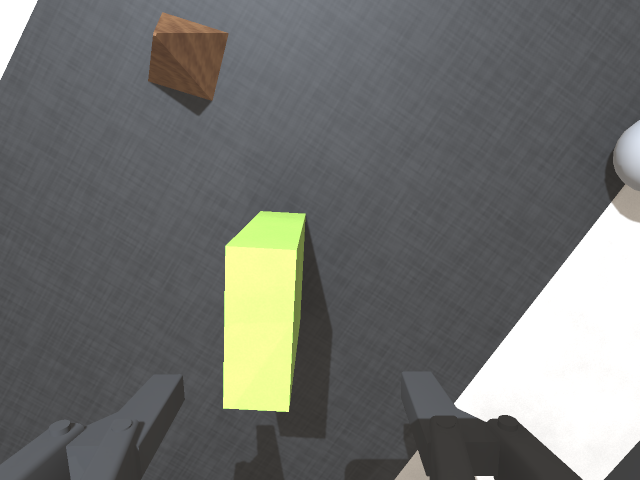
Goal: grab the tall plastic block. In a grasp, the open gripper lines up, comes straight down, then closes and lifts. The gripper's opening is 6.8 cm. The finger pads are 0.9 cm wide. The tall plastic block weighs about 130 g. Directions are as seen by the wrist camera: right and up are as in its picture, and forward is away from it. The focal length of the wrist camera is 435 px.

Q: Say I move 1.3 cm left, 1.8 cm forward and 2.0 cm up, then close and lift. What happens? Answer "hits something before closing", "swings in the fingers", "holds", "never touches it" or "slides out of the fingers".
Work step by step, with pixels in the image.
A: Open fingertips: [162, 314] and [354, 312]
Their height above the table: 9.2 cm
Way in: clear.
Between the pads: nothing. They close 0.3 cm short of it.
Answer: never touches it

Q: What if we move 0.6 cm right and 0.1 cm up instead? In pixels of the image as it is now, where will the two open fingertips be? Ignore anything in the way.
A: [204, 384] and [421, 381]

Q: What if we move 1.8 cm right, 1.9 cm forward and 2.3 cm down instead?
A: [251, 433] and [441, 431]

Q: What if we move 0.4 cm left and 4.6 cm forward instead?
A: [209, 350] and [370, 348]

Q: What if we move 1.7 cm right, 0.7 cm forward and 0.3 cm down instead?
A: [243, 388] and [449, 385]

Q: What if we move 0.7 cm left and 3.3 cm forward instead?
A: [191, 359] and [366, 357]

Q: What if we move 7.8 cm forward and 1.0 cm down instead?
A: [233, 354] and [371, 352]

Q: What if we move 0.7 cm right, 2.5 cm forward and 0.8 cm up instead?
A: [223, 343] and [407, 341]
